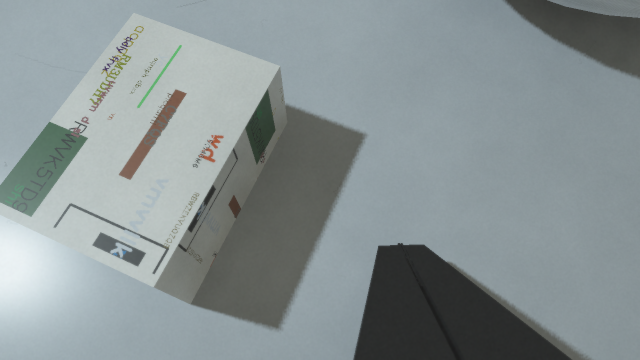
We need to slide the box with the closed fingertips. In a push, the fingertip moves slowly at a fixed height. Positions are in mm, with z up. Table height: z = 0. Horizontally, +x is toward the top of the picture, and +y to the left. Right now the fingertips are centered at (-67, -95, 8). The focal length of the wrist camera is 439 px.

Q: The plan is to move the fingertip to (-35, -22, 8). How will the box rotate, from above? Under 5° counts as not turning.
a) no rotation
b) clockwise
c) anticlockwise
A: a
